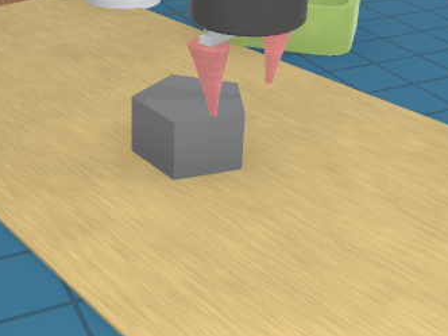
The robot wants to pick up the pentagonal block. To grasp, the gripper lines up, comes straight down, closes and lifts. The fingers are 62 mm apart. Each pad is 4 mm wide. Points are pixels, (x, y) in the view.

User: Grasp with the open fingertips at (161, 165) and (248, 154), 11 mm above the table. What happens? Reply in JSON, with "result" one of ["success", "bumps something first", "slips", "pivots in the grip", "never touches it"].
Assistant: {"result": "success"}
